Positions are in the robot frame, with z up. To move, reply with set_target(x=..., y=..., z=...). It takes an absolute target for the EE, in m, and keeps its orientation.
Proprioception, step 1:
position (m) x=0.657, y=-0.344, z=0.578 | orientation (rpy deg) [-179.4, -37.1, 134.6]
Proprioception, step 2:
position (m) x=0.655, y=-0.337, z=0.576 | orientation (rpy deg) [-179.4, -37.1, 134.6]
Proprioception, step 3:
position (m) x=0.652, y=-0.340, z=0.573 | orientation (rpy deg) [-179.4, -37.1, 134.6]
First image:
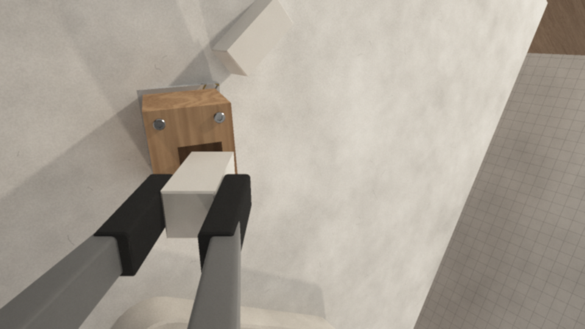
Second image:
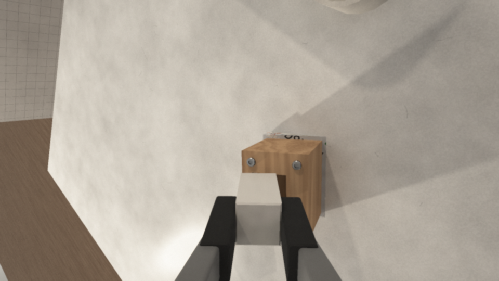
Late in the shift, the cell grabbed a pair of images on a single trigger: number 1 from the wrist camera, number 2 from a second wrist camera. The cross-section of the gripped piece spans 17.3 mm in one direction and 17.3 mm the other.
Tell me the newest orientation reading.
[-179.4, -37.1, 134.6]
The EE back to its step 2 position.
set_target(x=0.655, y=-0.337, z=0.576)
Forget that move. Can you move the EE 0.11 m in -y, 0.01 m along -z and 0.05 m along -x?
set_target(x=0.602, y=-0.450, z=0.563)
